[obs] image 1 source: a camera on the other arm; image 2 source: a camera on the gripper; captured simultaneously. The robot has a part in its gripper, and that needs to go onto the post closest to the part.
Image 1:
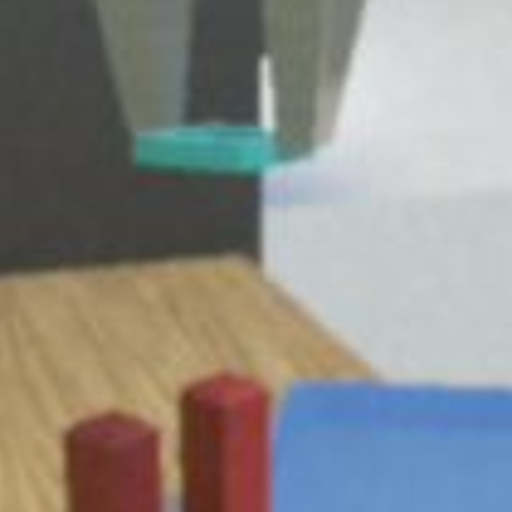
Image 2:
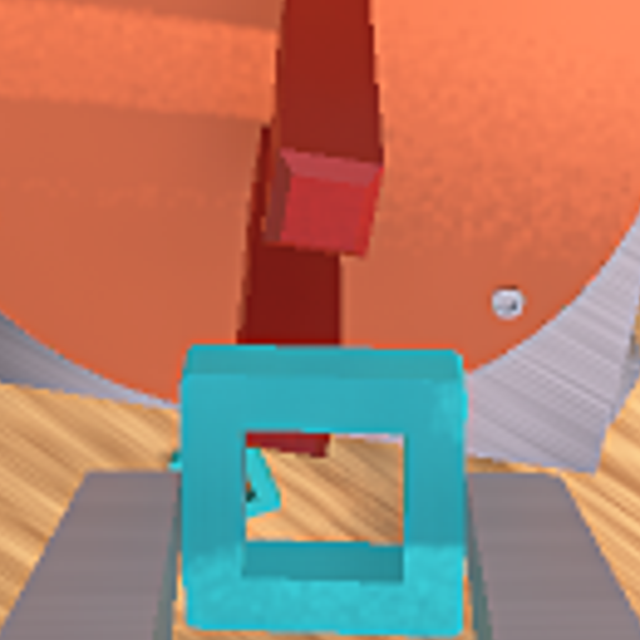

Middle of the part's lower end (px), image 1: (225, 160)
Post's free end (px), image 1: (224, 380)
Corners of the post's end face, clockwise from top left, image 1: (191, 381), (224, 369), (257, 380), (224, 392)
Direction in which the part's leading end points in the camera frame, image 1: [0.01, 0.95, 0.31]
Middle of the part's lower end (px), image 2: (324, 470)
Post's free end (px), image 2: (323, 213)
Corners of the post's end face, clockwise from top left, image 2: (292, 174), (366, 186), (353, 251), (280, 240)
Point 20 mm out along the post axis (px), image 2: (322, 339)
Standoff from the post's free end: 36.2 mm
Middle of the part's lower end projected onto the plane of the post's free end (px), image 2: (324, 208)
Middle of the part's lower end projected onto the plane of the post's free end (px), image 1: (226, 379)
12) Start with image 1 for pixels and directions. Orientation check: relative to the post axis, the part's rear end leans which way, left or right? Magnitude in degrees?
1° right
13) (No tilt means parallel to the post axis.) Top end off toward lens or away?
away
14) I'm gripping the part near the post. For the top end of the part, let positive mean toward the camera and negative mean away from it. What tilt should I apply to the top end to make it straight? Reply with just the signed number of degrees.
5
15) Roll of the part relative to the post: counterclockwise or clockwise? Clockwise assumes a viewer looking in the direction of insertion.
Counterclockwise
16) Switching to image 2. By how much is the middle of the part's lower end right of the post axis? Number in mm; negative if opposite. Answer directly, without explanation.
0.1
